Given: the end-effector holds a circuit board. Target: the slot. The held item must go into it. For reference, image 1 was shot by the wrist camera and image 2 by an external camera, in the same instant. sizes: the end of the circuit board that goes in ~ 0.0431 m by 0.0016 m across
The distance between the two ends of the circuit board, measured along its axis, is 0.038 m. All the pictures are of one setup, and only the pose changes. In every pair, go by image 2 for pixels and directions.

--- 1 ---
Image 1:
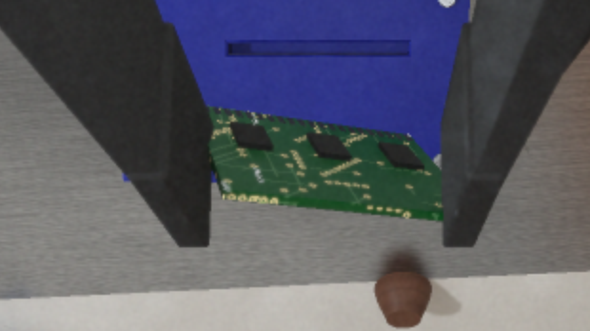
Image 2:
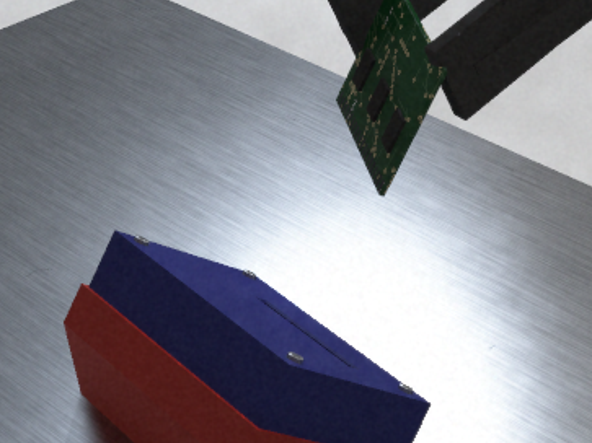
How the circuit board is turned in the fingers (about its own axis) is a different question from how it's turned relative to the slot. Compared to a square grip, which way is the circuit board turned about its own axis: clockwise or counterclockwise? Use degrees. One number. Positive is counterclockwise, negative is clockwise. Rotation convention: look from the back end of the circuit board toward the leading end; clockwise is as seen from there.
-14
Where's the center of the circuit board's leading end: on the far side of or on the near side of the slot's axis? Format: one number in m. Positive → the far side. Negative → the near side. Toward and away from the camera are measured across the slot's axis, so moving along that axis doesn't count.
-0.008
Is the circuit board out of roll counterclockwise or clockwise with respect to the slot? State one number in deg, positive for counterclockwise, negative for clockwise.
-12
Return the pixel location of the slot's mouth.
(306,332)
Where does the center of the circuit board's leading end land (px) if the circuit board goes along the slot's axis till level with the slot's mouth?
(275,324)
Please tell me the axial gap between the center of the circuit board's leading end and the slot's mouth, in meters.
0.051 m

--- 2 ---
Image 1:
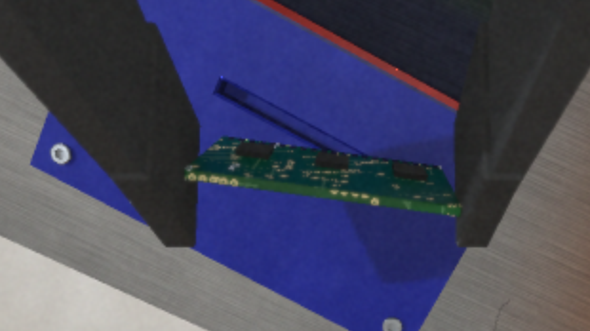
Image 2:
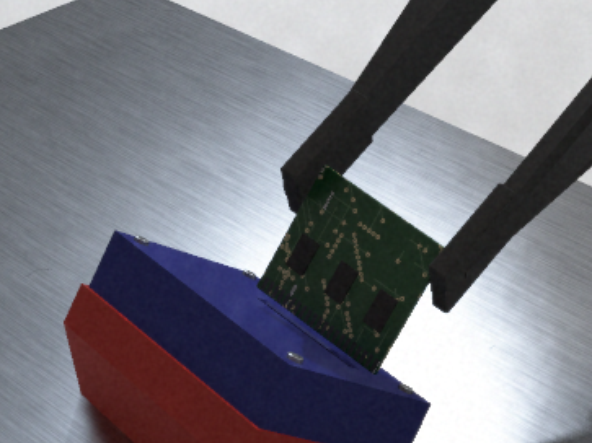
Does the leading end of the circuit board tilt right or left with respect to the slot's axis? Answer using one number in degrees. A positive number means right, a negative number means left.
-4
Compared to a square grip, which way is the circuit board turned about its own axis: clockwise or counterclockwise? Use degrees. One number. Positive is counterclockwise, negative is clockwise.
-8
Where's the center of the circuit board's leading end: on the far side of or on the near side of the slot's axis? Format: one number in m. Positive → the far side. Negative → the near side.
-0.003
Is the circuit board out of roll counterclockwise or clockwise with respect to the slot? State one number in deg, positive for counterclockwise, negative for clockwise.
19
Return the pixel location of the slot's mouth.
(306,332)
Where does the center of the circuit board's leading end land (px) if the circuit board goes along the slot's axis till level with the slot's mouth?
(311,337)
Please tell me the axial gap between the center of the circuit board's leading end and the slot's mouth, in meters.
0.002 m

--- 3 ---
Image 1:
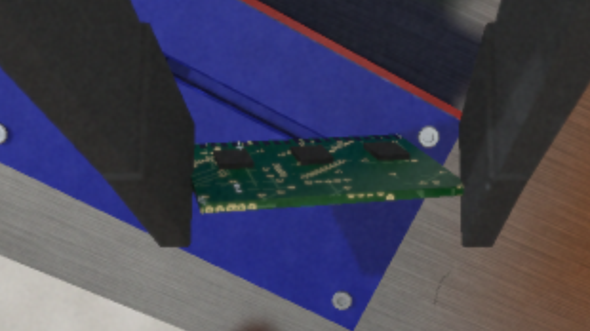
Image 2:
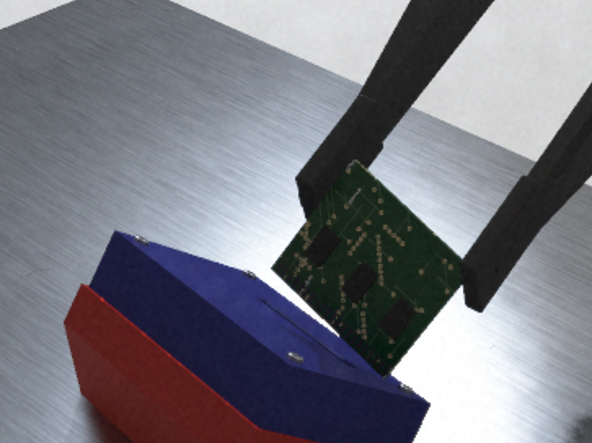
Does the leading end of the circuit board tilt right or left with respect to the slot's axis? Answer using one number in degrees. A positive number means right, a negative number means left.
-11
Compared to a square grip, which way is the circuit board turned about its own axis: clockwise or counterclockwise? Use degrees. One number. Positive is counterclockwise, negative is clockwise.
-1
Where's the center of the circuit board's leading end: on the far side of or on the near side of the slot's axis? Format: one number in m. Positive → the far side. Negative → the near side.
-0.006
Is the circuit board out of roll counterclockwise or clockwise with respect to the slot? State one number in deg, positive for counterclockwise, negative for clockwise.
27
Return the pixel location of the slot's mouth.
(306,332)
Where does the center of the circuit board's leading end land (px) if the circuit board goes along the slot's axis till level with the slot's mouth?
(318,342)
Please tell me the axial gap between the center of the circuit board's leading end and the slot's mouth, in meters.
0.006 m

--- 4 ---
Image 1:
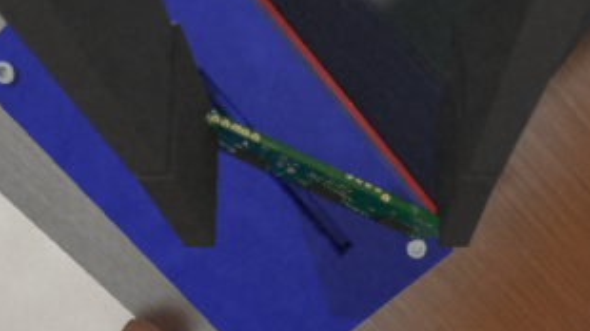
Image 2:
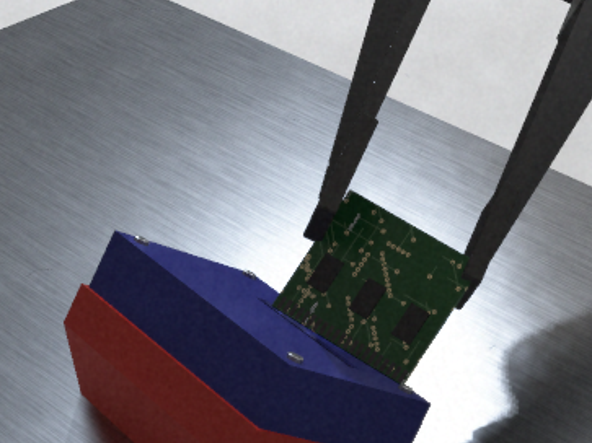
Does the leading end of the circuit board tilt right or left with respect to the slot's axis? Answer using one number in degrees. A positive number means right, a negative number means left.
-8
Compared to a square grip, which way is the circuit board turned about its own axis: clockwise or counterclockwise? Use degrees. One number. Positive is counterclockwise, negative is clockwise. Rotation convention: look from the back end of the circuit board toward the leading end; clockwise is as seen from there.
-24
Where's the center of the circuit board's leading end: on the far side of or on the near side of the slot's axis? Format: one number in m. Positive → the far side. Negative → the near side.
-0.004
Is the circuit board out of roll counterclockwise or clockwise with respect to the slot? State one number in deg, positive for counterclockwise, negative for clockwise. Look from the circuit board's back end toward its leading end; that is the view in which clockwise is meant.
25
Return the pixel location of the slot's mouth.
(306,332)
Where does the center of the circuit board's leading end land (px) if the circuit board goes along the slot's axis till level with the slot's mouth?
(335,349)
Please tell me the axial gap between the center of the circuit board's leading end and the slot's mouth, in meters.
0.001 m

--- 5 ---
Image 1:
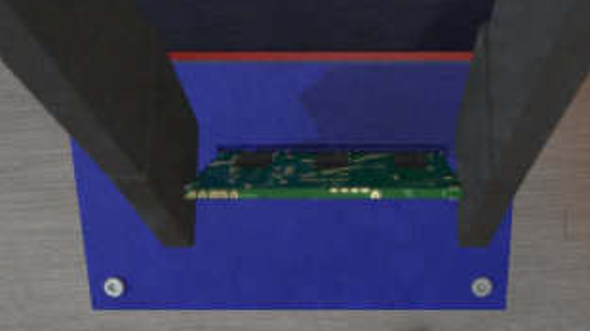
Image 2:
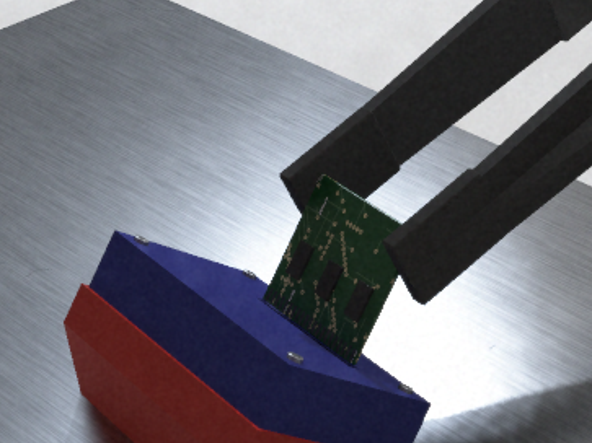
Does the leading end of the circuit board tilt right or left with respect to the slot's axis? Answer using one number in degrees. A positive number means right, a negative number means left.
0
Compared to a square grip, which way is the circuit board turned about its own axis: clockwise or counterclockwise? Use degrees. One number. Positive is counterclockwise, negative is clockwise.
0
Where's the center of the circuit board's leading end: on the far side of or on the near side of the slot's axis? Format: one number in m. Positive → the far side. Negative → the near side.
0.000
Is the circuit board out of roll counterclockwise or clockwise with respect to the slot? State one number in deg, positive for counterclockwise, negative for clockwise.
0
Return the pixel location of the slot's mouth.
(306,332)
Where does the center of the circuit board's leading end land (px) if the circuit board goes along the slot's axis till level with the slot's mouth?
(306,332)
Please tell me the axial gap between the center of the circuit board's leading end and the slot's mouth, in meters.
0.000 m
